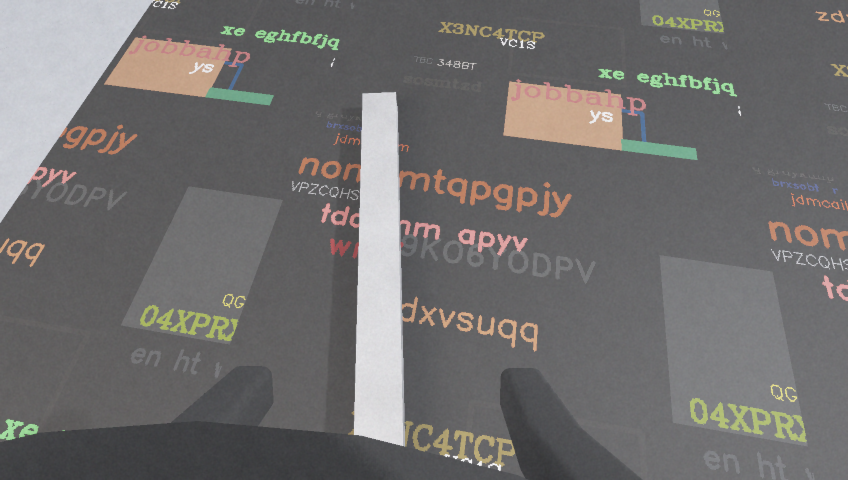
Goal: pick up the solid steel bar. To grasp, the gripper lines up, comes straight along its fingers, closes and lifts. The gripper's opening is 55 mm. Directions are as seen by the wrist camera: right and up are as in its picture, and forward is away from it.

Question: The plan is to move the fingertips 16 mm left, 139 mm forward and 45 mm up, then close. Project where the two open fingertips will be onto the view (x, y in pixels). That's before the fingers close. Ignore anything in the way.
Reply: (331, 223) and (427, 224)

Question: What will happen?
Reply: It's held firmly, and lifts cleanly.

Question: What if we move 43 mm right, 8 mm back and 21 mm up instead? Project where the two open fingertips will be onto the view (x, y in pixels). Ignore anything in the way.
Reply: (452, 306) and (701, 308)

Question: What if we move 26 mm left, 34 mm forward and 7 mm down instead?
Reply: (229, 373) and (400, 374)

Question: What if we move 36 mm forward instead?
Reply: (311, 349) and (480, 350)

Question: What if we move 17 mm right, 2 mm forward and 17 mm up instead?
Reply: (342, 317) and (565, 318)
